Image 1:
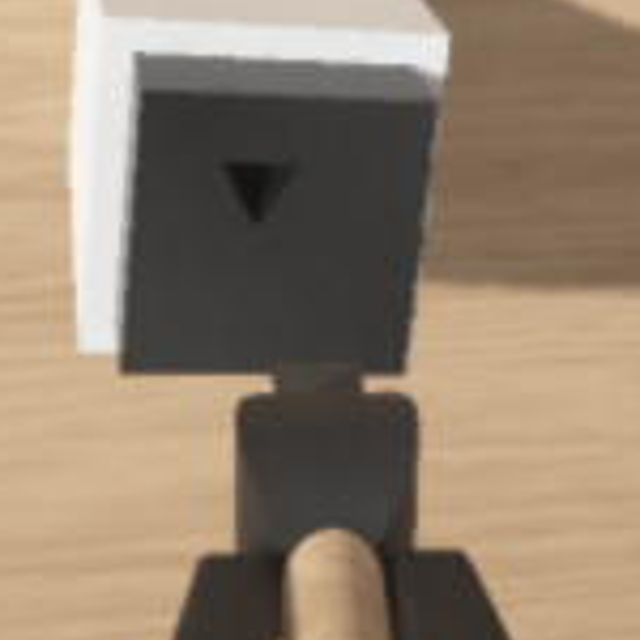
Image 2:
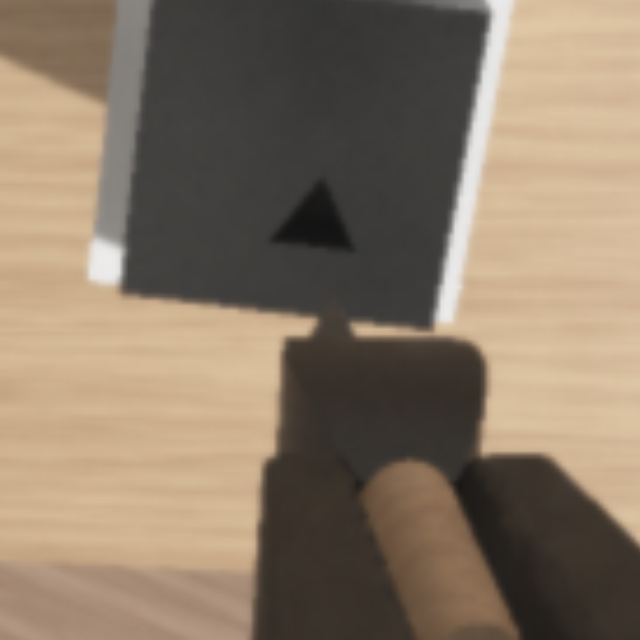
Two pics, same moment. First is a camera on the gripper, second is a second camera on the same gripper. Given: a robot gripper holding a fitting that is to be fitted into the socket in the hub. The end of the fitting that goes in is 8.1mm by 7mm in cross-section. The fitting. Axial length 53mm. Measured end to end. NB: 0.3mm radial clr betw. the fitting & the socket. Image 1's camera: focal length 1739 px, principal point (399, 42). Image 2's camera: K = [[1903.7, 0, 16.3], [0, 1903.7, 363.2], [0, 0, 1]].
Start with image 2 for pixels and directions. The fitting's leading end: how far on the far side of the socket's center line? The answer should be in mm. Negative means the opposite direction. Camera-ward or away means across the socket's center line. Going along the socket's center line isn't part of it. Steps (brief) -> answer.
Image 2: leading end at (331, 345), socket at (315, 223)
Image 1: leading end at (316, 385), socket at (259, 185)
Let g be the gap along the axis, d the offset away from image 2's camera, and s the offset to the right in image 2
s ≈ 0.3 mm
In image 2 it looks 10.3 mm out along the axis: 0.32 g + 0.95 d = 10.3
In image 1 it looks 18.7 mm out along the axis: 0.38 g - 0.92 d - 0.13 s = 18.7
Solving: g = 41.6 mm, d = -3.2 mm
Answer: -3.2
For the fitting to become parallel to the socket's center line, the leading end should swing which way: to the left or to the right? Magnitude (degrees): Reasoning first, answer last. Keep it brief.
Leading end at (331, 345)
30 mm back along its center line: (397, 514)
If it were straight, that would be at (347, 509)
The difference has a component of 48.5 px to the right
At about 14.71 px/mm, that's 48.5 / 14.71 = 3.3 mm
Its back end leans asin(3.3 / 30) = 6° that way, so its leading end points to the left
Answer: Right, 6 degrees
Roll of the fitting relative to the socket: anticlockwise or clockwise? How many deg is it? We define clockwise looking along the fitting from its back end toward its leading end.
Anticlockwise, 5 degrees
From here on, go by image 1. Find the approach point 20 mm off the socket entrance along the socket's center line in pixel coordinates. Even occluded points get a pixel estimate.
(282, 256)
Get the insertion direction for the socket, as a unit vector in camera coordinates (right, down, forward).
[-0.19, -0.28, 0.94]
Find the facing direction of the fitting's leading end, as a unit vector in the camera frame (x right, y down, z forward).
[-0.08, -0.28, 0.96]
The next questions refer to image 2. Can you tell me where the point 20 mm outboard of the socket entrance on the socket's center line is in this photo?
(322, 290)
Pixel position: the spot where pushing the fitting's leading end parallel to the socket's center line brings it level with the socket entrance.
(315, 194)
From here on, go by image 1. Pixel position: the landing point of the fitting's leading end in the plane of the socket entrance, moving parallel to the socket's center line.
(260, 211)
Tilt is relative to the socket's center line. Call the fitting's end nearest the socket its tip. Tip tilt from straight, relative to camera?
2° away from the camera.
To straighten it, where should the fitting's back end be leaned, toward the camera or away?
It should be leaned away from the camera.
